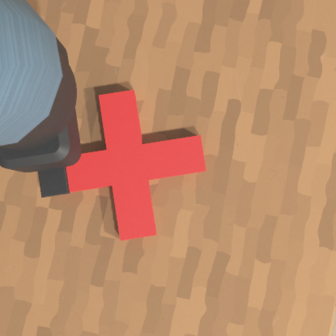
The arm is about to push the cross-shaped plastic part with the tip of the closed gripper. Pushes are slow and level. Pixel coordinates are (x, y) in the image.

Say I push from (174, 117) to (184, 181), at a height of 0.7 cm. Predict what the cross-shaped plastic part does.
It slides, and turns clockwise by about 35° (seen from above).
